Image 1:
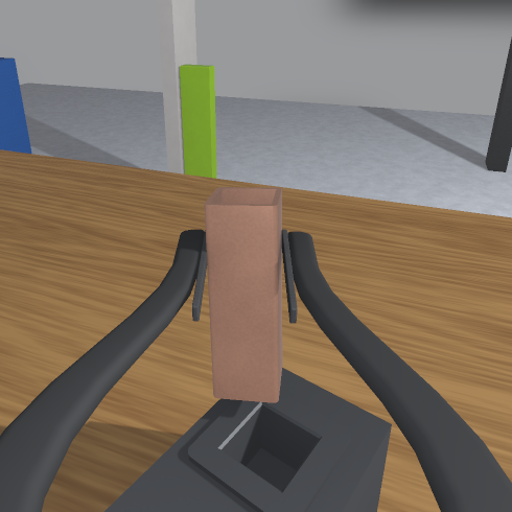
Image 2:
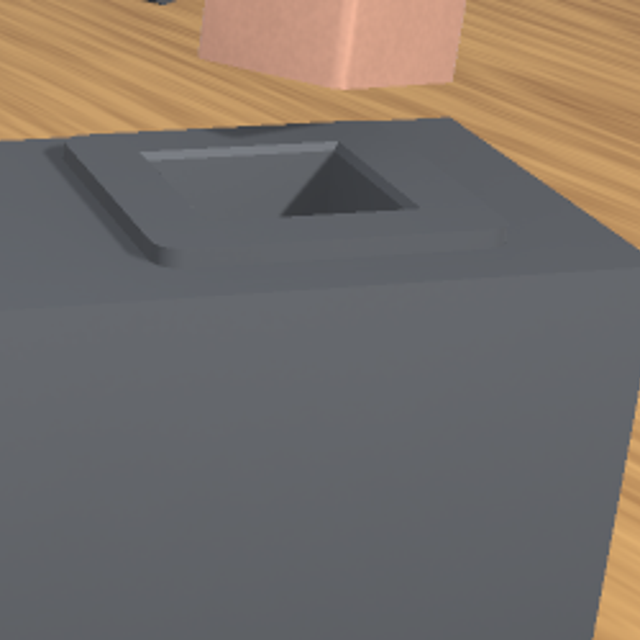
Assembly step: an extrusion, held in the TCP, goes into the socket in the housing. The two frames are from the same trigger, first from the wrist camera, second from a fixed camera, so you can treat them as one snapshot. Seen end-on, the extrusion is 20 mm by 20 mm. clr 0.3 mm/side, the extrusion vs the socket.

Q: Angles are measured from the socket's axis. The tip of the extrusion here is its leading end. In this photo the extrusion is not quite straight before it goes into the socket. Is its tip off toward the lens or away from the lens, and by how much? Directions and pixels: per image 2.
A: Toward the lens, 8°

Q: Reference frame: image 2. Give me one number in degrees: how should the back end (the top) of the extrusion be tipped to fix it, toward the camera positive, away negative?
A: +8°

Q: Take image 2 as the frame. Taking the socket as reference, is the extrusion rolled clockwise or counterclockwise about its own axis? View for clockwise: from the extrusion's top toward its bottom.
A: Counterclockwise

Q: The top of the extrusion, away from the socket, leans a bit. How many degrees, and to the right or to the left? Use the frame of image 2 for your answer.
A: 3° to the right

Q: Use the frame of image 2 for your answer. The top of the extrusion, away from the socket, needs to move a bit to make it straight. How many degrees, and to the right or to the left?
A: 3° to the left

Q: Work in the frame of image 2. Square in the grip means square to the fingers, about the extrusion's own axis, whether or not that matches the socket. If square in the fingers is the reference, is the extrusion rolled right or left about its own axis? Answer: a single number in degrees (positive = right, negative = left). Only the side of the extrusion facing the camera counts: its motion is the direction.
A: -8

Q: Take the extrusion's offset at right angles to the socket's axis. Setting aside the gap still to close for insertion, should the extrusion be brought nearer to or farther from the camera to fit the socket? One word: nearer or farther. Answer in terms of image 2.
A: nearer

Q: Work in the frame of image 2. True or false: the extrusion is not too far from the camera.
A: False

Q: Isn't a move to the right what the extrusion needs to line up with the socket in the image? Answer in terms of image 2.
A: No

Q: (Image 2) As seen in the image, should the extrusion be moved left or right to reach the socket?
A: Left
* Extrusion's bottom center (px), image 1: [249, 379]
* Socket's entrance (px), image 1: [270, 442]
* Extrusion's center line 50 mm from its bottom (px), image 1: [245, 232]
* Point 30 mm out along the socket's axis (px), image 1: [273, 361]
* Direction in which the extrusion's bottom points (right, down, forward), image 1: [0.03, 0.96, 0.26]
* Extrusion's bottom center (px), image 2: [324, 69]
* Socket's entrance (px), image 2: [275, 179]
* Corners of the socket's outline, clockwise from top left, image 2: [148, 153], [334, 143], [411, 206], [211, 218]
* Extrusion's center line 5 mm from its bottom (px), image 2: [331, 21]
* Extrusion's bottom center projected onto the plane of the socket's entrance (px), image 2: [318, 128]
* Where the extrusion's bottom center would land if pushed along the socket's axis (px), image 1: [249, 394]

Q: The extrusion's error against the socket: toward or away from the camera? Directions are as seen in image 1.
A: Away

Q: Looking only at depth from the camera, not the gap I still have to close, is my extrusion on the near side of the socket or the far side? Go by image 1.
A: It's on the far side.
